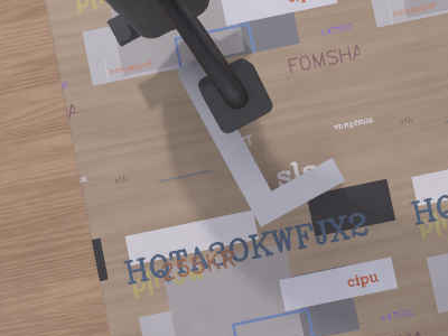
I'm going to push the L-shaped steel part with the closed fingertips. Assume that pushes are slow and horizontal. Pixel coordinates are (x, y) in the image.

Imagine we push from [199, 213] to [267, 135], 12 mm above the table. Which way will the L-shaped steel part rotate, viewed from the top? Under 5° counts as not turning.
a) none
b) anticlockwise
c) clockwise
a
